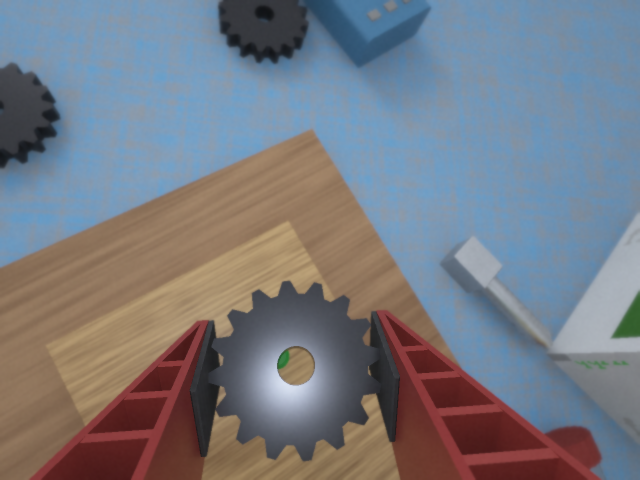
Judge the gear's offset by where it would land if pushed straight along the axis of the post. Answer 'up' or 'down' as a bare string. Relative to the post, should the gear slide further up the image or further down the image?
up
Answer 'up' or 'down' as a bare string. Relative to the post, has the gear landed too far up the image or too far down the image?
down
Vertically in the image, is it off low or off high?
Low
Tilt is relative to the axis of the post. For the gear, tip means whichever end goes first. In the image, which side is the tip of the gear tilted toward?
Right
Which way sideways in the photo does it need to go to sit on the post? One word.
left
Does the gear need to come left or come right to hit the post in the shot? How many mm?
Left, 4 mm
